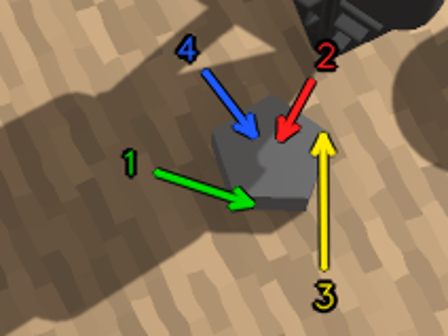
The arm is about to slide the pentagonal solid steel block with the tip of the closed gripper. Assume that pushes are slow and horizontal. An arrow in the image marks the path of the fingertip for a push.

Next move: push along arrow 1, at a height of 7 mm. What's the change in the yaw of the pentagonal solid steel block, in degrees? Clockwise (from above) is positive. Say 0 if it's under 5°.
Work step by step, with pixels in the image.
The push goes from (157, 172) to (250, 203).
In the image, it goes mostly right.
The center of mass is at (270, 157).
The push's line passes below the center of mass.
Pushing right, below the center of mass, turns it counterclockwise.
Answer: -33
